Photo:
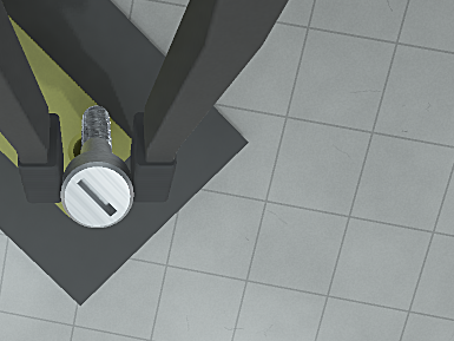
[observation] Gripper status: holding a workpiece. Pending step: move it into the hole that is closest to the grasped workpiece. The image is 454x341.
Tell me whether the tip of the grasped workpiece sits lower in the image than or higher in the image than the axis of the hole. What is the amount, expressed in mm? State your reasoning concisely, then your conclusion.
Leading end at (95,118), hole at (86,151)
Gap along the axis ≈ 1.6 mm
Pushed straight in, it lands at (96,118)
Its miss has a component of 32.6 px toward the top of the picture
Scale that way ≈ 2.79 px/mm
Offset = 32.6 / 2.79 = 11.7 mm
Final answer: 11.7 mm higher
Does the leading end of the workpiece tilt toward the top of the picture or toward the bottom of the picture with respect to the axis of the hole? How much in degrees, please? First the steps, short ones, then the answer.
Leading end at (95,118)
50 mm back along its center line: (96,172)
If it were straight, that would be at (86,115)
The difference has a component of 57.1 px toward the bottom of the picture
At about 3.63 px/mm, that's 57.1 / 3.63 = 15.7 mm
Its back end leans asin(15.7 / 50) = 18° that way, so its leading end points toward the top of the picture
Final answer: 18° up
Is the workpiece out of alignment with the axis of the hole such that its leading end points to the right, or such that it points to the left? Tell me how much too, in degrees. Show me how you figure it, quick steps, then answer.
Leading end at (95,118)
50 mm back along its center line: (96,172)
If it were straight, that would be at (86,115)
The difference has a component of 10.3 px to the right
At about 3.57 px/mm, that's 10.3 / 3.57 = 2.9 mm
Its back end leans asin(2.9 / 50) = 3° that way, so its leading end points to the left
Final answer: 3° left
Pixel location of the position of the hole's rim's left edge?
(72,151)
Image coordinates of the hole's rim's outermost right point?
(101,151)
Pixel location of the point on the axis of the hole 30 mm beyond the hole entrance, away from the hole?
(80,154)
